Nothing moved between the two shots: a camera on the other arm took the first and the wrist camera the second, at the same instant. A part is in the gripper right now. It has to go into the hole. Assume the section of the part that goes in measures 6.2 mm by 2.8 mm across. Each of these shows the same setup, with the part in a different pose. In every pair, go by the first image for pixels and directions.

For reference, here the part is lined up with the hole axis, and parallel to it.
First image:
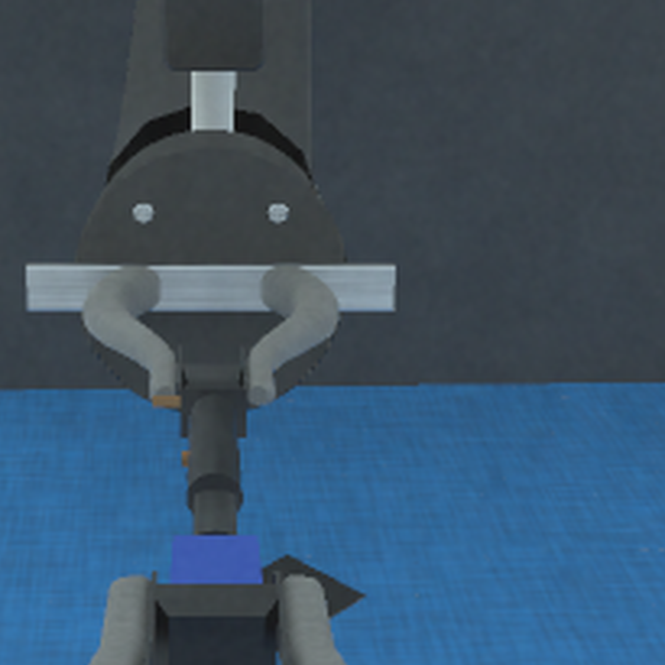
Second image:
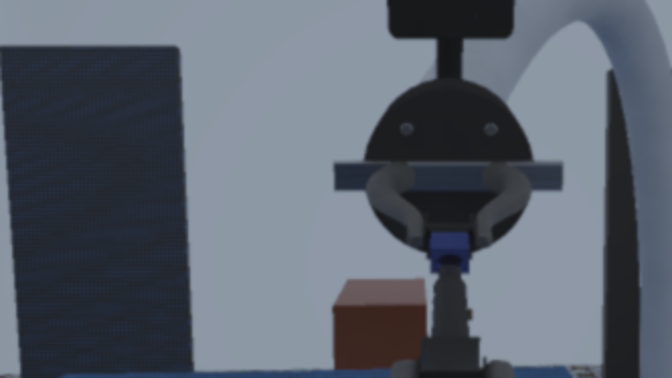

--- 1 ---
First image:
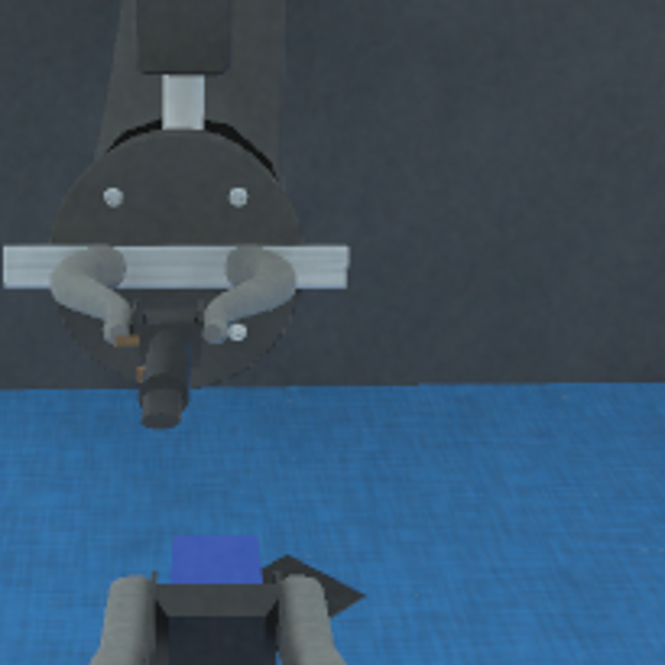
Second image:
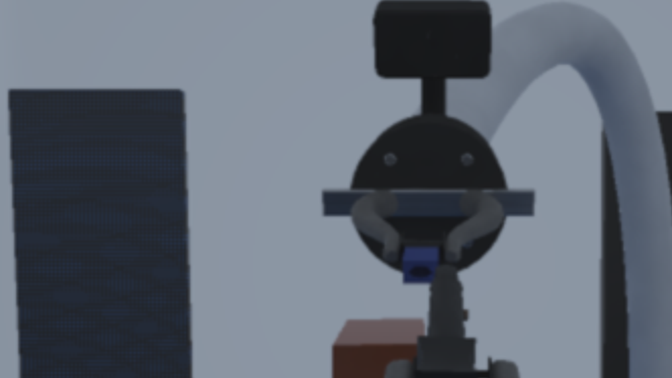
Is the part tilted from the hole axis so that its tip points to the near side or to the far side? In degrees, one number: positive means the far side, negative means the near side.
-2.9
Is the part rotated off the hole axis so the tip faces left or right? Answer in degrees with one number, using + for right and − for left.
0.0
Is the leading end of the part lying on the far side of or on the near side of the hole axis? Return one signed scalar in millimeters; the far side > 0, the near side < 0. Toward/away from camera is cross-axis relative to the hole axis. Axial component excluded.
-8.9
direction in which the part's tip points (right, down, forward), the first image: [0.00, 0.24, -0.97]
